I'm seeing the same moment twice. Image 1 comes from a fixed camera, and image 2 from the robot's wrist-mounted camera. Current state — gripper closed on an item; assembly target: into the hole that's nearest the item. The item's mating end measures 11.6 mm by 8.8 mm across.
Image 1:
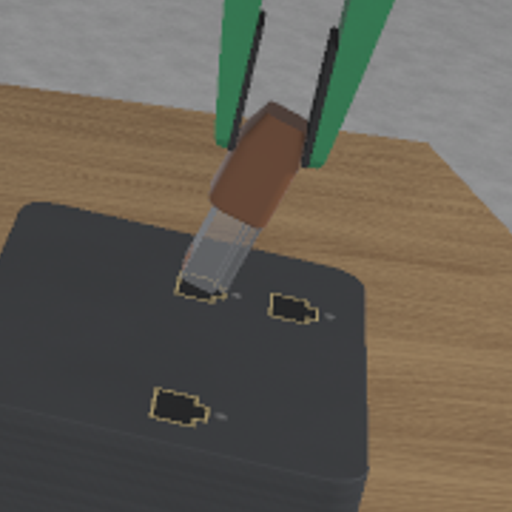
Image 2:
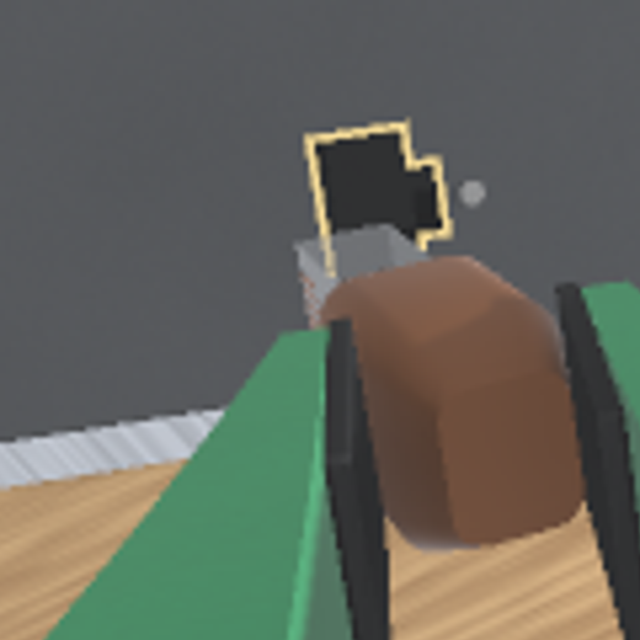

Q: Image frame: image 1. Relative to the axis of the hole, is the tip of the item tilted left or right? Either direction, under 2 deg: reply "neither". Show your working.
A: Tip at (198, 275)
30 mm back along its center line: (276, 136)
If it were straight, that would be at (234, 120)
The difference has a component of 44.5 px right
At about 5.67 px/mm, that's 44.5 / 5.67 = 7.8 mm
Its tail end leans asin(7.8 / 30) = 15° that way, so its tip points left
Final answer: Left
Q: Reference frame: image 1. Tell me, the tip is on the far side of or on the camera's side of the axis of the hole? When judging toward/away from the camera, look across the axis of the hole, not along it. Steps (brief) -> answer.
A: Image 1: tip at (198, 275), hole at (174, 407)
Image 2: tip at (353, 310), hole at (368, 207)
Let g be the gap along the axis, d the offset away from image 1's camera, and s the offset to the right in image 1
s ≈ -1.3 mm
In image 1 it looks 23.7 mm out along the axis: 0.91 g + 0.41 d = 23.7
In image 2 it looks 7.2 mm out along the axis: 0.24 g - 0.96 d - 0.11 s = 7.2
Solving: g = 26.4 mm, d = -0.8 mm
Final answer: Camera's side
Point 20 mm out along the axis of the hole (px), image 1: (198, 307)
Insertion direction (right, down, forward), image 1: [-0.22, 0.94, 0.26]
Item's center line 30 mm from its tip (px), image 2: (489, 437)
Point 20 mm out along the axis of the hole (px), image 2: (370, 274)
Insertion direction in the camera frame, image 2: [-0.08, -0.24, 0.97]
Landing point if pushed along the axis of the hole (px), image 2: (354, 218)
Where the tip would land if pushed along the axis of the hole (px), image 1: (167, 407)
